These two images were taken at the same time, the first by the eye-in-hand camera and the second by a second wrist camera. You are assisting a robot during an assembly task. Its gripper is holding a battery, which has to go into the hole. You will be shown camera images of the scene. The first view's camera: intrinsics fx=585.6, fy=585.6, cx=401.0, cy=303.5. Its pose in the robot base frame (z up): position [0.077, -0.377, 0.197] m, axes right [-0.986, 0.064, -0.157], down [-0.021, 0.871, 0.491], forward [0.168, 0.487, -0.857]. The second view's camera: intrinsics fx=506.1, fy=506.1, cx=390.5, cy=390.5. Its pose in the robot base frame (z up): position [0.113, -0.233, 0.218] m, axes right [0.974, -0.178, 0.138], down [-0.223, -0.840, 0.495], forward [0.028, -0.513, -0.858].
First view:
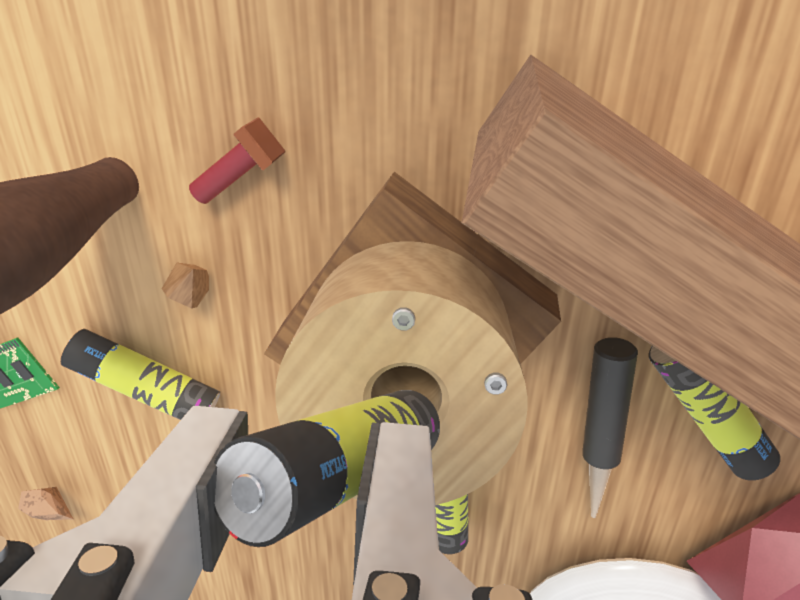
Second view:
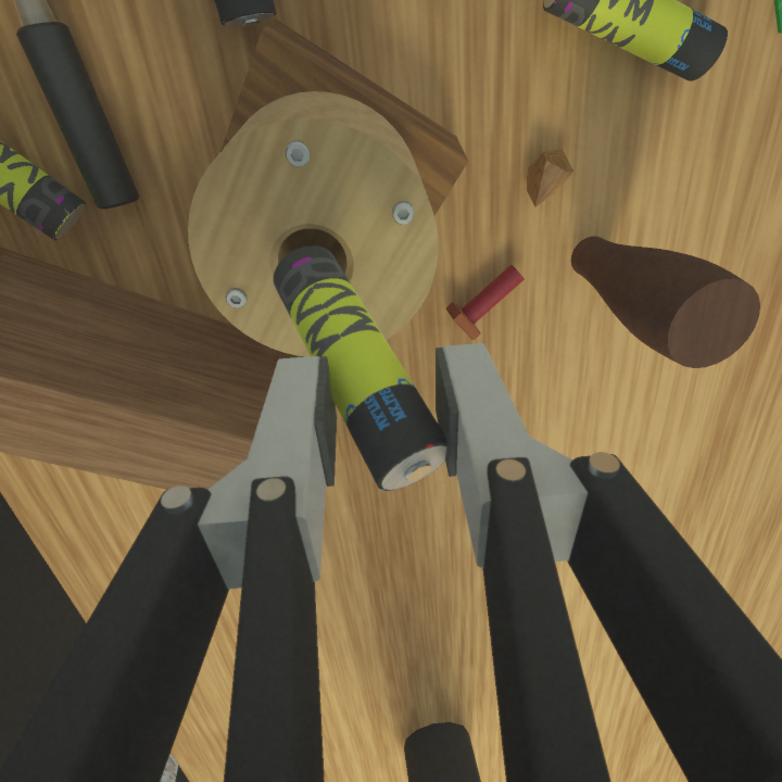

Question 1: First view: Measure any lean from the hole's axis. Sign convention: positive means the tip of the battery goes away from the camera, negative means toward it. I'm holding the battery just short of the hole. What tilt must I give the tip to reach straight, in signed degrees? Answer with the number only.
-21
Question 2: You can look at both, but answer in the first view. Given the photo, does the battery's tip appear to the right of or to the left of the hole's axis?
Right
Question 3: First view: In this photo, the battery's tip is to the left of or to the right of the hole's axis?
Right
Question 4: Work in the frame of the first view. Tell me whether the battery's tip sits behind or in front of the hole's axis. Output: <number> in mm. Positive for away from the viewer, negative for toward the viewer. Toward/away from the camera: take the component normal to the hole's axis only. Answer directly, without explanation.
1.7
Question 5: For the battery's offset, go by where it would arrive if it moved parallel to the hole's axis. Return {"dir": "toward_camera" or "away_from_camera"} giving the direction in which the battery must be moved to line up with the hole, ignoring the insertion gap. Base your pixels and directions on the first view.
{"dir": "toward_camera"}
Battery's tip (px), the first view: (408, 423)
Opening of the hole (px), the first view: (406, 401)
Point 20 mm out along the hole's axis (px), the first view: (401, 443)
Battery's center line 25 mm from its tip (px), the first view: (364, 442)
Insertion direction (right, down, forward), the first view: [0.06, -0.38, 0.92]
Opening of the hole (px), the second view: (312, 264)
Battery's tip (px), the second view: (304, 272)
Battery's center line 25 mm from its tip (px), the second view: (341, 336)
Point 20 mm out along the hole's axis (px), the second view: (307, 297)
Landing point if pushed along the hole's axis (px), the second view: (306, 259)
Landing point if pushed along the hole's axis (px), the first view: (410, 406)
